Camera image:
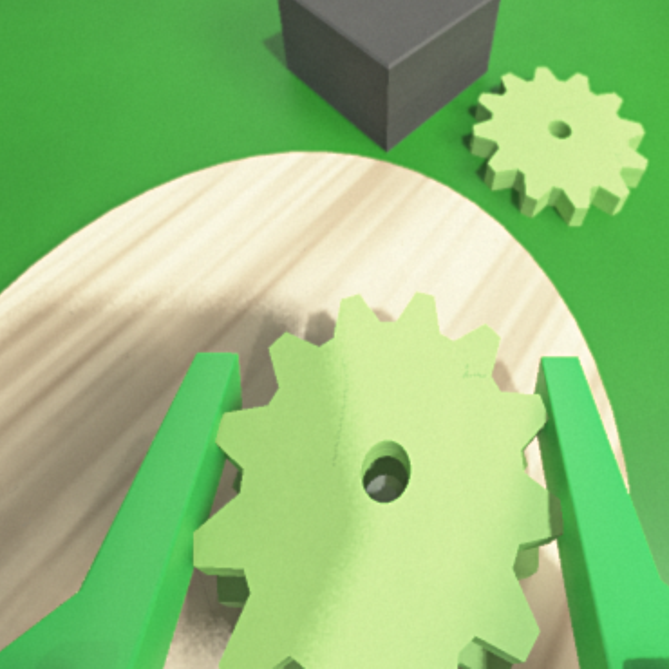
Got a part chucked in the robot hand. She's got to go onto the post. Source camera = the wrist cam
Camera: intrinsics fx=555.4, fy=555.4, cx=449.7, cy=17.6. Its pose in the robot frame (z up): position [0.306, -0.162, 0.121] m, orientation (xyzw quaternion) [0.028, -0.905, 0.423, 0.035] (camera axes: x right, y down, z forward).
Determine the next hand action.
Shift the part 2 mm down in the image. Then slide it straight on.
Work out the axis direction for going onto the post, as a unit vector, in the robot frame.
[0.00, 0.00, -1.00]
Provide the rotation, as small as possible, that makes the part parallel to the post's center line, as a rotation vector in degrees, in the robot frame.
[0, 0, 0]
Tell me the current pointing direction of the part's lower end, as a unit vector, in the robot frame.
[0.00, 0.00, -1.00]
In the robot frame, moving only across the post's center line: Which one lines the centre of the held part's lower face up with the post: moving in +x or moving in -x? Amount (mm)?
0 mm
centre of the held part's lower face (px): (385, 484)
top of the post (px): (384, 500)
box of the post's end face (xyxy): [372, 484, 397, 517]
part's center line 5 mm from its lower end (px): (385, 476)
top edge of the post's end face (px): (385, 484)
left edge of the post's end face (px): (372, 500)
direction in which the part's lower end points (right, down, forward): [-0.09, 0.76, 0.64]
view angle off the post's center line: 9.0°
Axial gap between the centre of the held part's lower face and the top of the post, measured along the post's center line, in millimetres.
Unclear when looking along the axis: roughly 0 to 9 mm. A side view would settle it.
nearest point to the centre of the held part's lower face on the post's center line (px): (384, 500)
